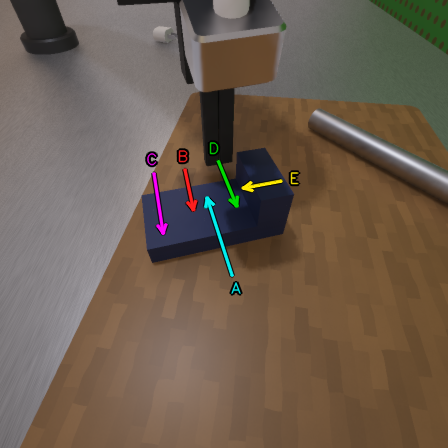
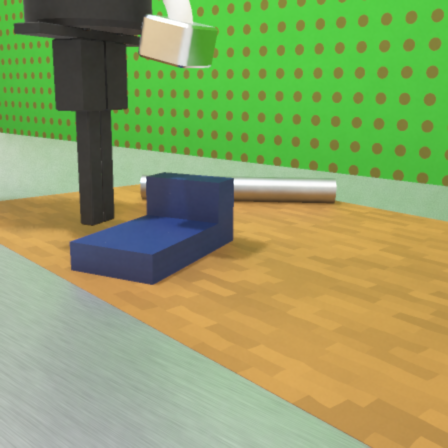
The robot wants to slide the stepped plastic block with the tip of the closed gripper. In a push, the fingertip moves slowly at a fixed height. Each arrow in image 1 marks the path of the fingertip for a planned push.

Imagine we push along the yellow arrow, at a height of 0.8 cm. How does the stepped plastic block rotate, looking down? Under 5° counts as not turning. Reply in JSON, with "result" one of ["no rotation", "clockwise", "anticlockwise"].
{"result": "anticlockwise"}
